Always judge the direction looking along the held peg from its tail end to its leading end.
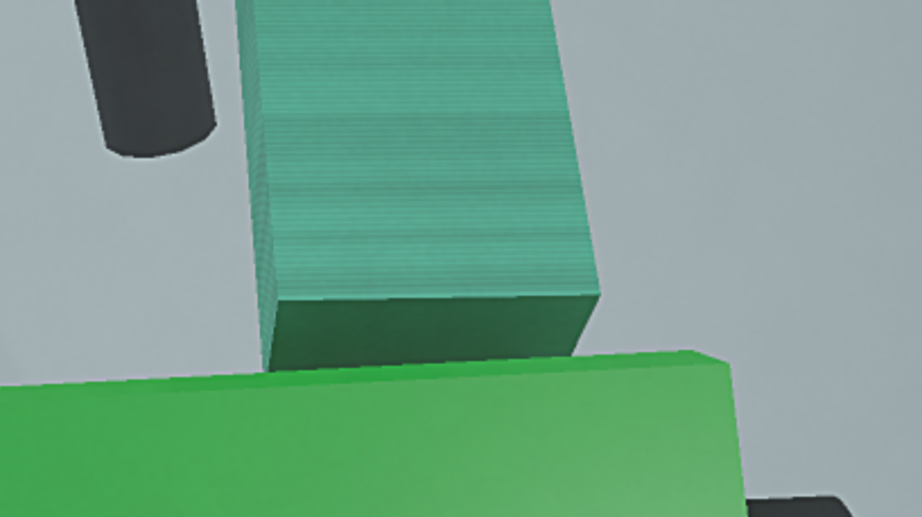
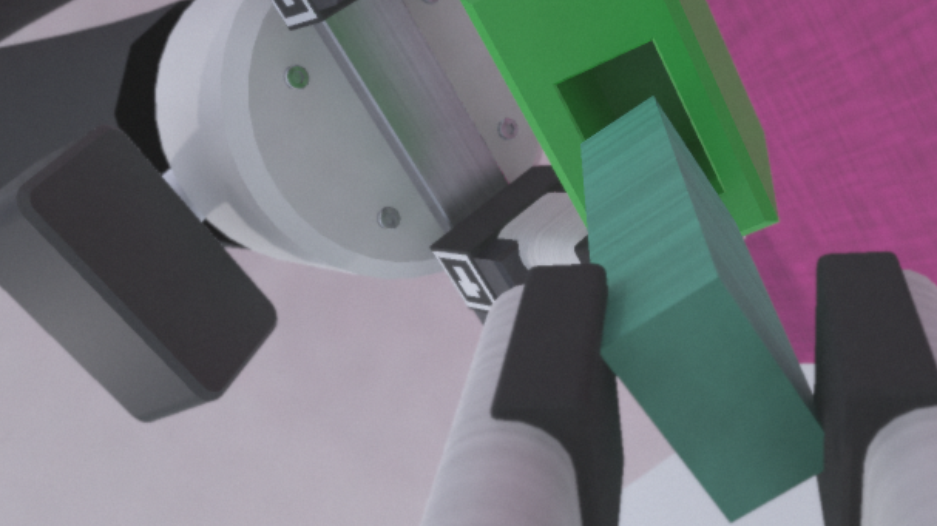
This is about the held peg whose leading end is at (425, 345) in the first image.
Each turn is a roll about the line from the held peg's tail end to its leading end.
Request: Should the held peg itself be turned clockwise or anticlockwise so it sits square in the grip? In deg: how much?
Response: Clockwise, 29 degrees

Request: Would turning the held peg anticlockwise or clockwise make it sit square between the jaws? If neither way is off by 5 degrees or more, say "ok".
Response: Clockwise
